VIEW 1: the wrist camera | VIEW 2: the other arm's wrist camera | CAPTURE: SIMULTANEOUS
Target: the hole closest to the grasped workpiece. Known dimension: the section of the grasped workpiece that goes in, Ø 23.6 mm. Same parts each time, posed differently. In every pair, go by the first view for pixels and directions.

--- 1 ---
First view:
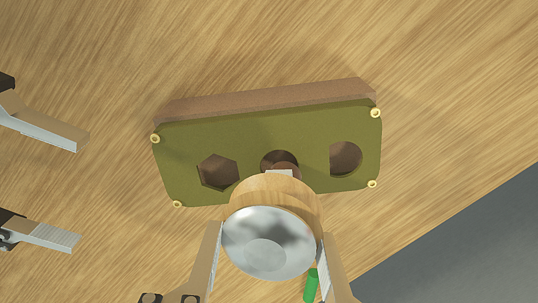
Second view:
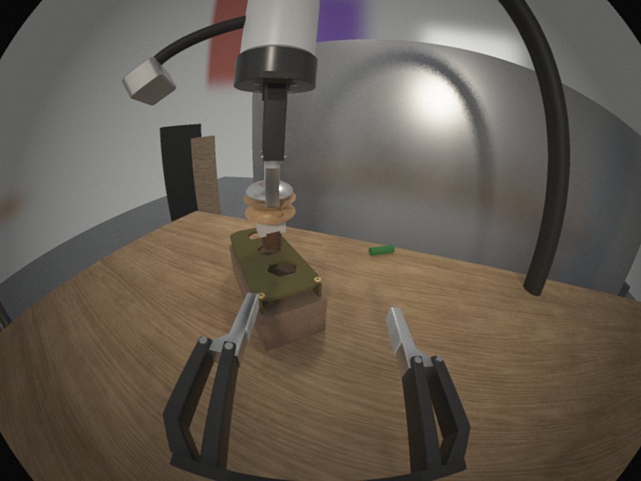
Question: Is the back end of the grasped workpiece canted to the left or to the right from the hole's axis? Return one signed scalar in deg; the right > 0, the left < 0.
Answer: -10
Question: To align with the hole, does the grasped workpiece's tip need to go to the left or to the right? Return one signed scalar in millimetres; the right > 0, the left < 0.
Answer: -4
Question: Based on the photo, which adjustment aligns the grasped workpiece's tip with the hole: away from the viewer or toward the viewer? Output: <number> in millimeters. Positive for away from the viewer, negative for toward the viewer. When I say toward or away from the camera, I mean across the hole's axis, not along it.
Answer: -5
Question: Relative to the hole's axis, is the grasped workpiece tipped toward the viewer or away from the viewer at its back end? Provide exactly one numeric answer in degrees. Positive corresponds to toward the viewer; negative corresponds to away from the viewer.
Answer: 2
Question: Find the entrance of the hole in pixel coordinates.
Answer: [279, 167]
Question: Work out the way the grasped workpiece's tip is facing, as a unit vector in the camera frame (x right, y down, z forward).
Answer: [0.17, -0.44, 0.88]
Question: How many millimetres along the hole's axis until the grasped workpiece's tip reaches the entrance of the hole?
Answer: 4 mm

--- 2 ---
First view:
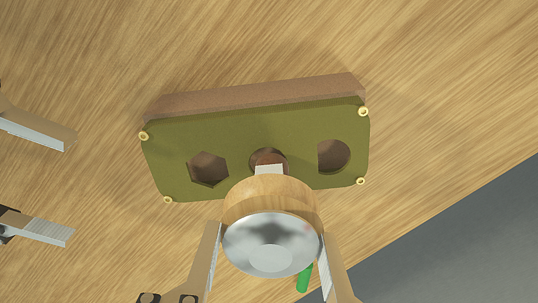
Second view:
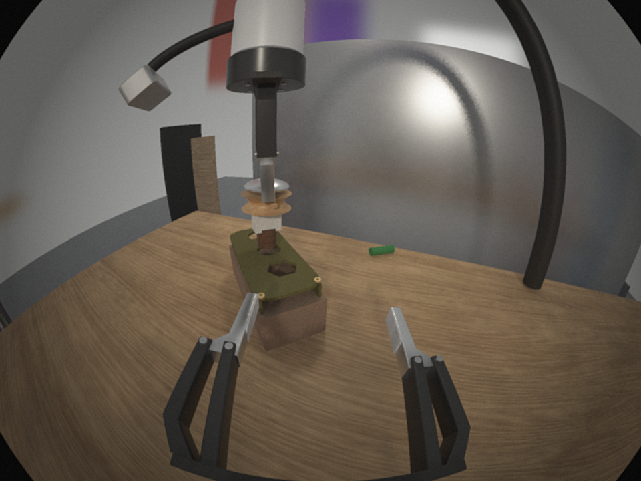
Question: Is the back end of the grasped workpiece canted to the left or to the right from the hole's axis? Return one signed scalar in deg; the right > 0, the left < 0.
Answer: -1
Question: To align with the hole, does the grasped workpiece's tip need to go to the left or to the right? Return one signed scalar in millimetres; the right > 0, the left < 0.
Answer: -3
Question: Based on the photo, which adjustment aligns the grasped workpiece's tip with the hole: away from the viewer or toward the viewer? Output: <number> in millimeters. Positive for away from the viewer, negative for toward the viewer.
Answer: 2
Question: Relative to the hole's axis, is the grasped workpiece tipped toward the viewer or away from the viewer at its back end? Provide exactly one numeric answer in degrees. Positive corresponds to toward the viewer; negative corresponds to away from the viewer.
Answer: -3
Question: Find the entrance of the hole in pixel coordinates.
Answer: [268, 164]
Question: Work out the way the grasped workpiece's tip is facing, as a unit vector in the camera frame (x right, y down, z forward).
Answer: [0.02, -0.54, 0.84]
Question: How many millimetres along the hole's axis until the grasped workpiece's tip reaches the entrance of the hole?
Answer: 5 mm

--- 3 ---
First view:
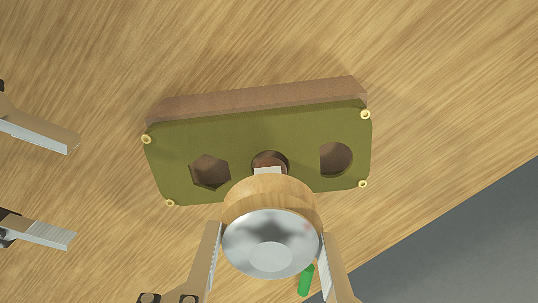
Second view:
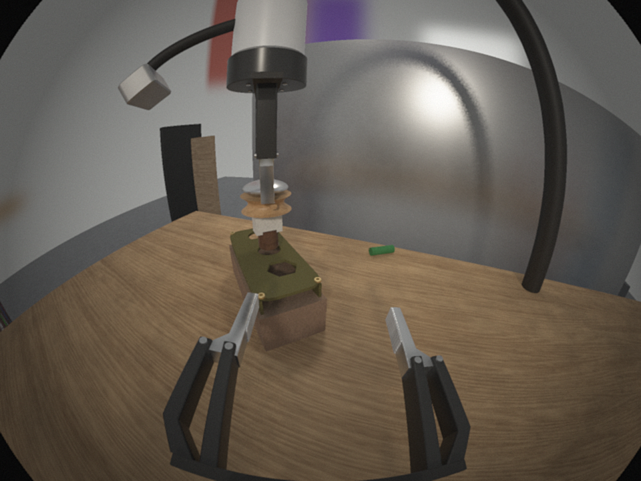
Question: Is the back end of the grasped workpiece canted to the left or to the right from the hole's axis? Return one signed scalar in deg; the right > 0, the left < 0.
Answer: 0
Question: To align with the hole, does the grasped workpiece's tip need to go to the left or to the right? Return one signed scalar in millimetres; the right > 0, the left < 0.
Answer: 0
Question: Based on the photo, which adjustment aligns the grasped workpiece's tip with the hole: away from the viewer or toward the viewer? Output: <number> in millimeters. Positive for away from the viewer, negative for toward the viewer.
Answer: 0
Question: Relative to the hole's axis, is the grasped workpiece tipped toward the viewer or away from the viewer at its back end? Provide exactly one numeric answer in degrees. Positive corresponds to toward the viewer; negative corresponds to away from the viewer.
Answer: 0
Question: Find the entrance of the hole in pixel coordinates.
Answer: [270, 167]
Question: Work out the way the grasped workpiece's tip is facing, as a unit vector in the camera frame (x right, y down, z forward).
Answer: [0.00, -0.49, 0.87]
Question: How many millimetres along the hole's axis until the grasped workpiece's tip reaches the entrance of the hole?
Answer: 4 mm

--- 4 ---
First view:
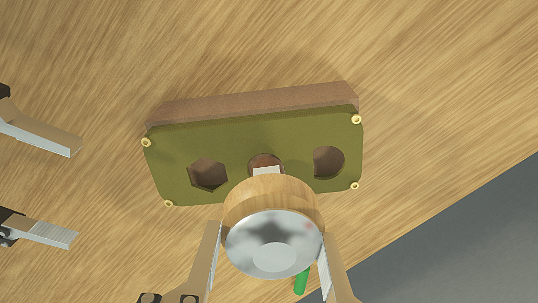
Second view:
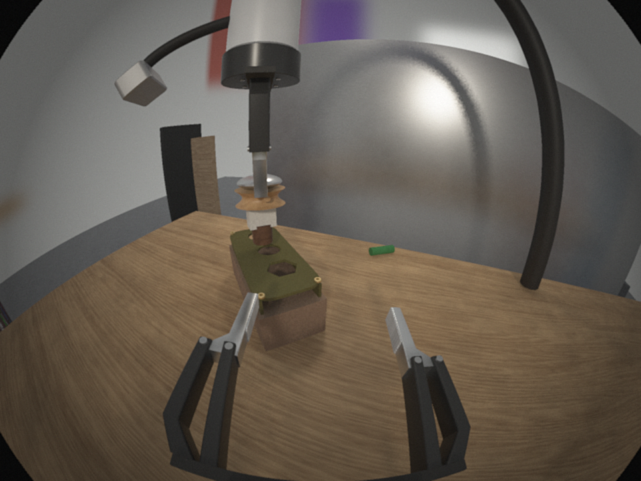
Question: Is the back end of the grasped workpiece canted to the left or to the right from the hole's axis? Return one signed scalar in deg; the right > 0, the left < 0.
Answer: 3
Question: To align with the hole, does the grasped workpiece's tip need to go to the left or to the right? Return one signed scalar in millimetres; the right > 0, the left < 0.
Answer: -1
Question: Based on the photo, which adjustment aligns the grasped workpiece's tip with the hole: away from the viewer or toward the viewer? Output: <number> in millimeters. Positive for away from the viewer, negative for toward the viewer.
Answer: 6
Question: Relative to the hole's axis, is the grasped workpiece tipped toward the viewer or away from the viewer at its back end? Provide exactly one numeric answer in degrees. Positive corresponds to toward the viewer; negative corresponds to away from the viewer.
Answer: -1
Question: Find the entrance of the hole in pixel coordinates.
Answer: [265, 169]
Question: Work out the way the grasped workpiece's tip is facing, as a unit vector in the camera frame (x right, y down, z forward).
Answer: [-0.05, -0.50, 0.86]
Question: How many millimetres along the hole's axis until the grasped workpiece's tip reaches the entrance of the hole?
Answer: 10 mm

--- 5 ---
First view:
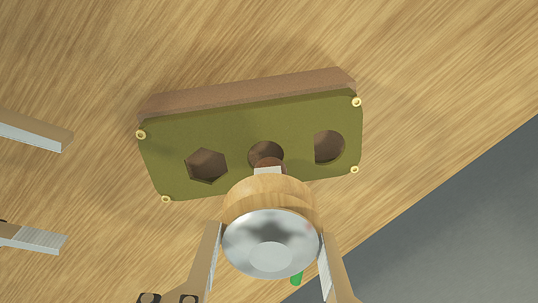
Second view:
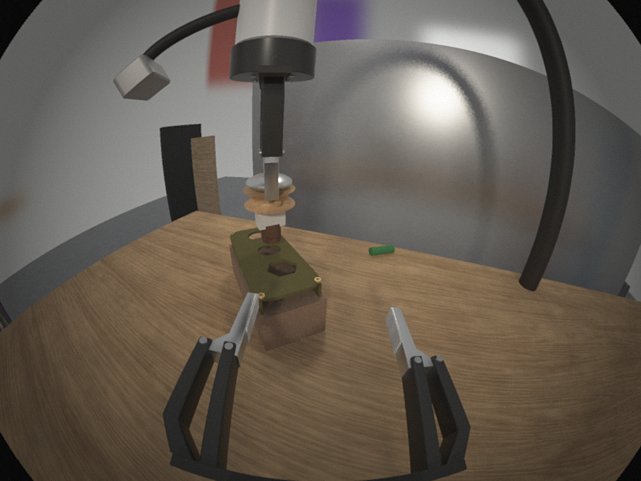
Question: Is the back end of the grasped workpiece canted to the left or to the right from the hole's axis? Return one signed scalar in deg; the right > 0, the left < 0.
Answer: -5
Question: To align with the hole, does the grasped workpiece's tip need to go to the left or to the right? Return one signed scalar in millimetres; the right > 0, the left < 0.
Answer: -1
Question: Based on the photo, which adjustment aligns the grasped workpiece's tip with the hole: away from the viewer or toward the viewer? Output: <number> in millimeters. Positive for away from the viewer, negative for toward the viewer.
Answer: -4
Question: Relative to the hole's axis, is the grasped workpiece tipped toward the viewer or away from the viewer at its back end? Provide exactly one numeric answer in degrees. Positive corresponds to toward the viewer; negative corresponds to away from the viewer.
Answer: 1
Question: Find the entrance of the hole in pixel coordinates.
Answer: [266, 157]
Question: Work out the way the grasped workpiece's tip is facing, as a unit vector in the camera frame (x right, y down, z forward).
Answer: [0.00, -0.49, 0.87]
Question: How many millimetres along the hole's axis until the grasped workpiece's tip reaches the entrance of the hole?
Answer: 12 mm

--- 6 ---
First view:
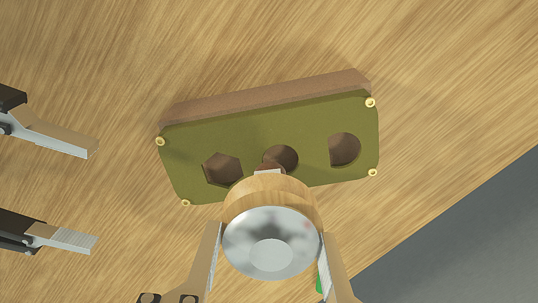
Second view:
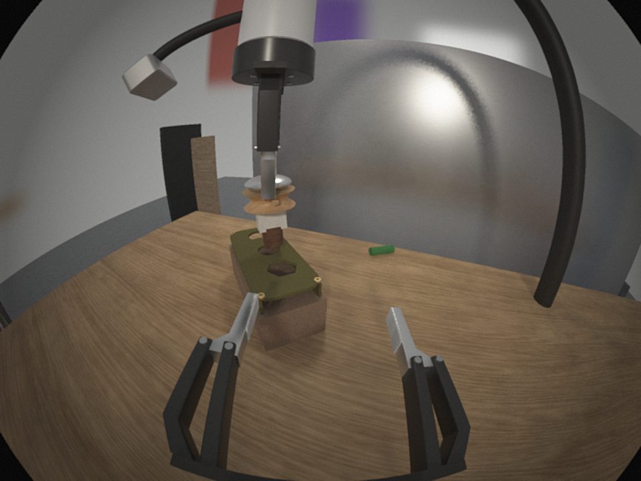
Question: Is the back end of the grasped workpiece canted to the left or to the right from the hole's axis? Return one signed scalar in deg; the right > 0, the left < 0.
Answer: 0
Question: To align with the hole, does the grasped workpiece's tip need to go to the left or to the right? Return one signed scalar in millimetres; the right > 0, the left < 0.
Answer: 8
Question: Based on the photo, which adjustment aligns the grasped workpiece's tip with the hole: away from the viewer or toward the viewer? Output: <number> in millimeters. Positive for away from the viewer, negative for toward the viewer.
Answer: -5
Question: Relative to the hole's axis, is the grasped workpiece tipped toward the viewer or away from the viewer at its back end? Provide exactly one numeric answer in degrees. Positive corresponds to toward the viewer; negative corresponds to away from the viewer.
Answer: 2
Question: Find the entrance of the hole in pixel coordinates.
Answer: [280, 161]
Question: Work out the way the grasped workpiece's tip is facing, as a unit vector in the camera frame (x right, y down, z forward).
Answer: [-0.01, -0.44, 0.90]
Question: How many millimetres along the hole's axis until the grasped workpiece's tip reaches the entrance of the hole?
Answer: 11 mm
